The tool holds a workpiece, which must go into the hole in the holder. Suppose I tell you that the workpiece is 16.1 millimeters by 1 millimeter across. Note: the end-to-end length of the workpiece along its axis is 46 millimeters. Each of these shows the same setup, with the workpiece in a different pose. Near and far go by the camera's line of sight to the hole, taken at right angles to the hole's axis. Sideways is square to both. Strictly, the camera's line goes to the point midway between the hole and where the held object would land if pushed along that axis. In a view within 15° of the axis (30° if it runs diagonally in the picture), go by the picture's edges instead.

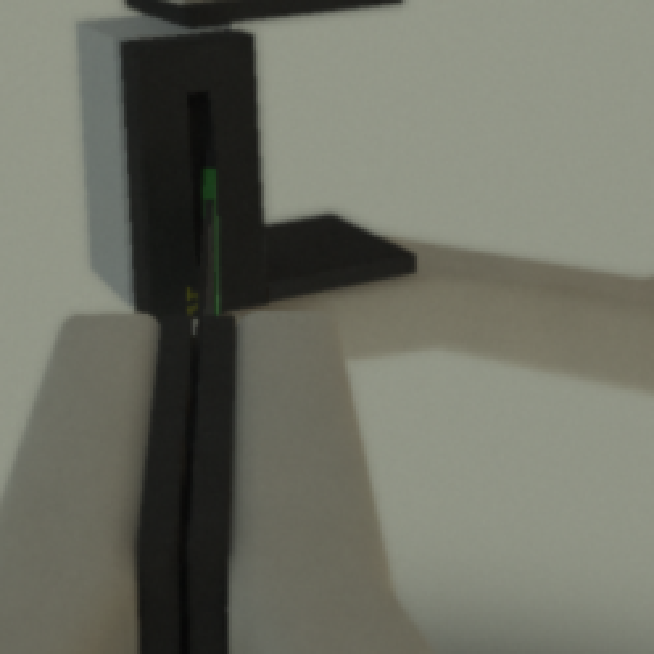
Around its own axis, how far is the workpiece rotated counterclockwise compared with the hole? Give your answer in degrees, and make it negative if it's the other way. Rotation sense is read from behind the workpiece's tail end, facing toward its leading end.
0
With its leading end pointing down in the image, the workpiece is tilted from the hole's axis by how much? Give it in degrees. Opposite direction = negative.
-14
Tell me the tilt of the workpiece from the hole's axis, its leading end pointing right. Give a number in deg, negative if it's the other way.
21
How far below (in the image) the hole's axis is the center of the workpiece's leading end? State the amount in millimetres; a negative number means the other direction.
4
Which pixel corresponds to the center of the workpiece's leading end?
(213,225)
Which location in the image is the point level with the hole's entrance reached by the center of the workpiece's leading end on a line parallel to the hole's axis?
(205,220)
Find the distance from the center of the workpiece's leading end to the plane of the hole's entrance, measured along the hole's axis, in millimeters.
2 mm

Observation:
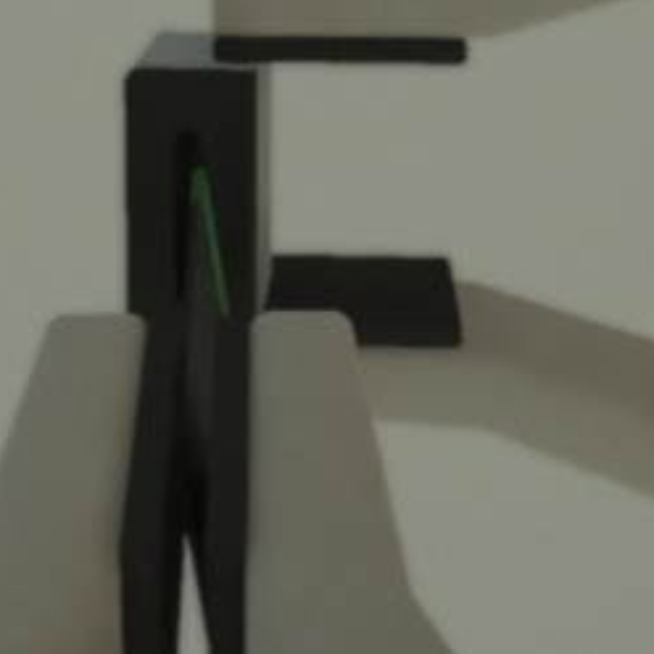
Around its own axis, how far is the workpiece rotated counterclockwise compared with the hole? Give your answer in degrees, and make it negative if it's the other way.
8
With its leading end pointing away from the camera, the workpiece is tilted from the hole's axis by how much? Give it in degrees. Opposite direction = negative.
-6
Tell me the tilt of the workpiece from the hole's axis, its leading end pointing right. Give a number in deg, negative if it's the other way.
-8
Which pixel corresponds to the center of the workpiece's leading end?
(213,225)
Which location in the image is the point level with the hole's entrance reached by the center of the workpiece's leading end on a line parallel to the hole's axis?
(214,220)
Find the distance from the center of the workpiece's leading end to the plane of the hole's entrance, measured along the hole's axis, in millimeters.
1 mm

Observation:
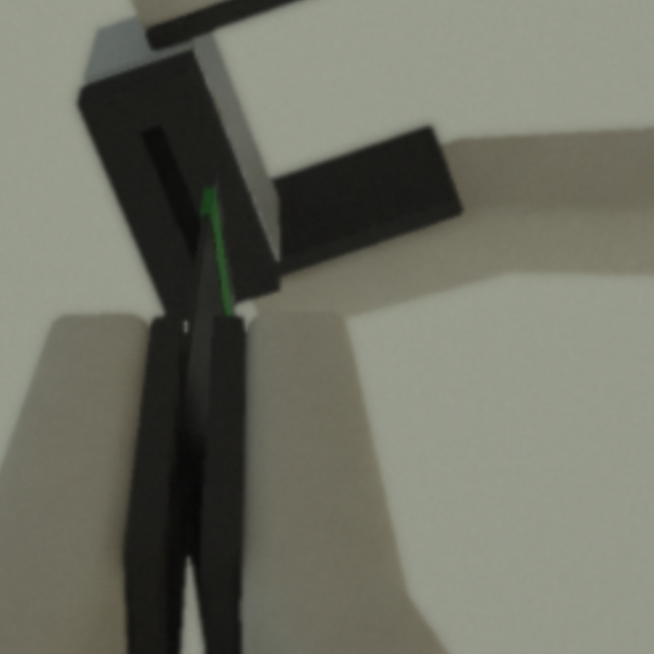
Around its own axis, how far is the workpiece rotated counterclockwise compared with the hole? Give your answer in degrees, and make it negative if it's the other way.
-12
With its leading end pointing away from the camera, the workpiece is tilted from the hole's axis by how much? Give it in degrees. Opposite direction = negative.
4
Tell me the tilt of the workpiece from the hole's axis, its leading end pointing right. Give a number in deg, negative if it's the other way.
2
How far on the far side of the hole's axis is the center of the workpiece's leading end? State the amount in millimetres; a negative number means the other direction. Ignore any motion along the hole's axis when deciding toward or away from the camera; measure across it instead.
-1
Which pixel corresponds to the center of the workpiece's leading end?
(222,248)
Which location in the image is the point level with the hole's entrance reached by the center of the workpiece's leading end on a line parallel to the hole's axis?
(224,196)
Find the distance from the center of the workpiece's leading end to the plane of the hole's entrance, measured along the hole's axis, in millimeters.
11 mm

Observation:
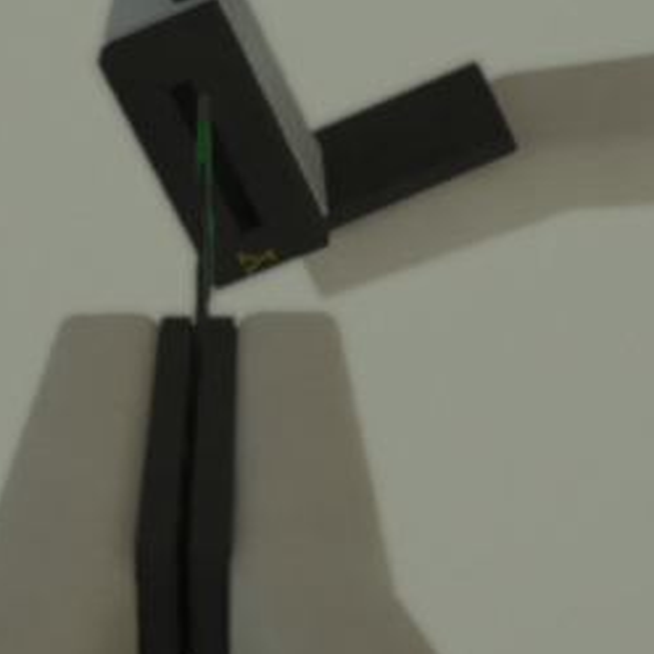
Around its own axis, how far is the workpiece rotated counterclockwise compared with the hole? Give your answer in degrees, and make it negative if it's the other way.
-24
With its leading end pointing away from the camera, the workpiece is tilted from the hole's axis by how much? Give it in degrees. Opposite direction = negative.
-12
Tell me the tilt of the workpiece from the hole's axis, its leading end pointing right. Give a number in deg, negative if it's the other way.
-1
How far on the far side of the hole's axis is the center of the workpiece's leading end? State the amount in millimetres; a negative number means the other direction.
-2
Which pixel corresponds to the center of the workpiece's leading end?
(206,163)
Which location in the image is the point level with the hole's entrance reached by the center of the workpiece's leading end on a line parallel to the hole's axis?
(207,143)
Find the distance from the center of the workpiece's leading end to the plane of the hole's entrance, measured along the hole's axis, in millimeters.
4 mm

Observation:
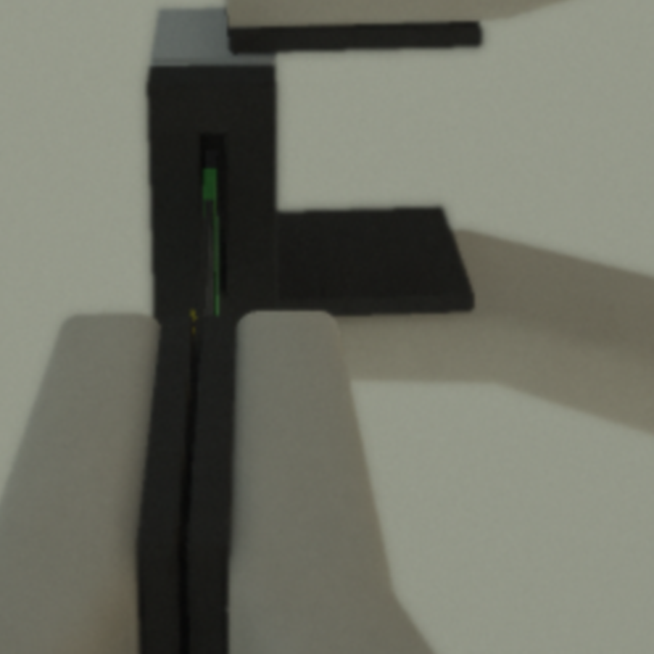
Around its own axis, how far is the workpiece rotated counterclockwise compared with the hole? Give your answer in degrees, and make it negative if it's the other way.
0
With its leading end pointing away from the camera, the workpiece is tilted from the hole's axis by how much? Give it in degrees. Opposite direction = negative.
0
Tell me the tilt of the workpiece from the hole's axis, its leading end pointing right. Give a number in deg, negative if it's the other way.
0
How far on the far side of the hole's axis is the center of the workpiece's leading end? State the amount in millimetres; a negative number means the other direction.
0
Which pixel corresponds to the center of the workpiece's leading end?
(213,225)
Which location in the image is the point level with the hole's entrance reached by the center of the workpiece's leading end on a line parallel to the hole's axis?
(213,217)
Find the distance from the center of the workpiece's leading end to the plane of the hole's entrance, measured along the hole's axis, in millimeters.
2 mm

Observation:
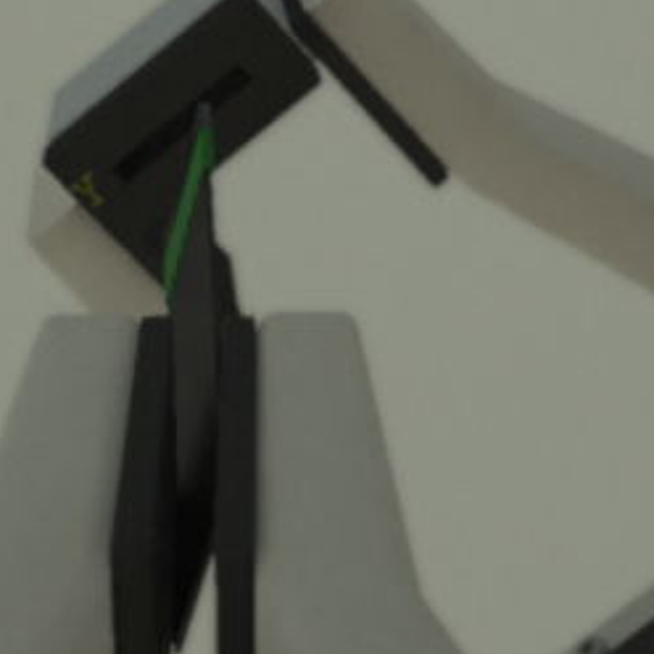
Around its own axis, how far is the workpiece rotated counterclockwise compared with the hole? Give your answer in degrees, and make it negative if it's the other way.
37
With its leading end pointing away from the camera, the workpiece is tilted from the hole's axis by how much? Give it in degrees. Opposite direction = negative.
-14
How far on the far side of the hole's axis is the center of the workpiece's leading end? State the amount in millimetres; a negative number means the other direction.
0
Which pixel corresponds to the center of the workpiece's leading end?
(186,170)
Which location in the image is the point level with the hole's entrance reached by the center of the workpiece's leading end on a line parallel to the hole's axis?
(184,125)
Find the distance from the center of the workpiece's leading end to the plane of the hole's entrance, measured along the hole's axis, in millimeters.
12 mm

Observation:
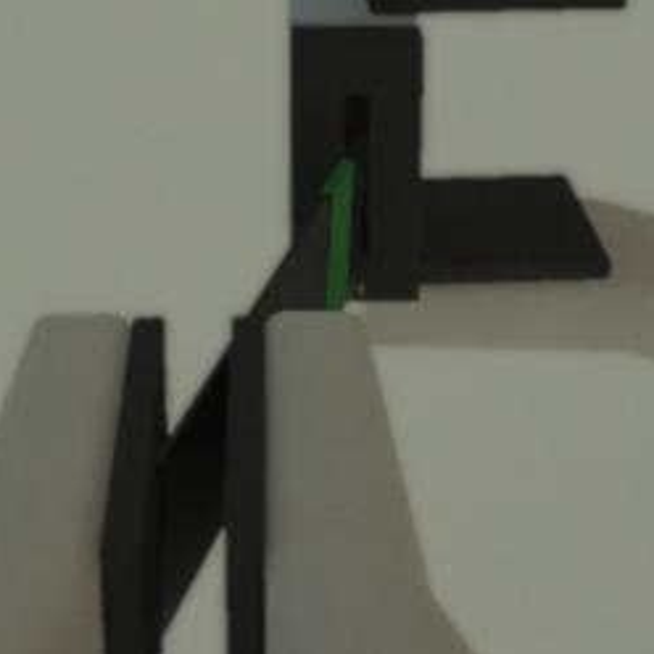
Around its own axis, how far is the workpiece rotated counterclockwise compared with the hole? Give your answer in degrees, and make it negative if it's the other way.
-3
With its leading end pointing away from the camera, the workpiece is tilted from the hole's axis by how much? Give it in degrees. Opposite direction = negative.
-2
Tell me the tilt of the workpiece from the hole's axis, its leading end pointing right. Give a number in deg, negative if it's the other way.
21
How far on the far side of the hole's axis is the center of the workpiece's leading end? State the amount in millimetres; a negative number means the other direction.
2
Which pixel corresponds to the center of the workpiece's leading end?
(356,212)
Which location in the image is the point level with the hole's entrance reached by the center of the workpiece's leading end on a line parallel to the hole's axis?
(355,201)
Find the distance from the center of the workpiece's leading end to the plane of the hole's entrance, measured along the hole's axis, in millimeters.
2 mm

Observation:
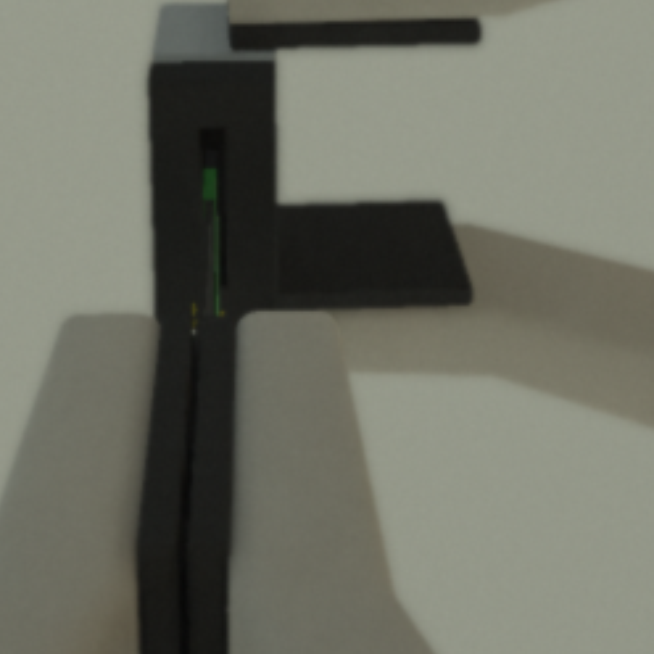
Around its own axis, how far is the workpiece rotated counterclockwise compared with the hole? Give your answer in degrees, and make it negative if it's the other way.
0
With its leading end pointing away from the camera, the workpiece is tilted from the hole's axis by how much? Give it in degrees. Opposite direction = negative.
0
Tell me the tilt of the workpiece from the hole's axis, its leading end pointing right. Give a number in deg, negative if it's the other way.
0
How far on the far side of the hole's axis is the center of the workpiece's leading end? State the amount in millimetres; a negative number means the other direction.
0
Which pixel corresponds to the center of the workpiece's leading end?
(213,225)
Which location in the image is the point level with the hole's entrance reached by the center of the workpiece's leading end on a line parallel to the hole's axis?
(214,209)
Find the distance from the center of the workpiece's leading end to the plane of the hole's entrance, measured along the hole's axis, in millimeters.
3 mm
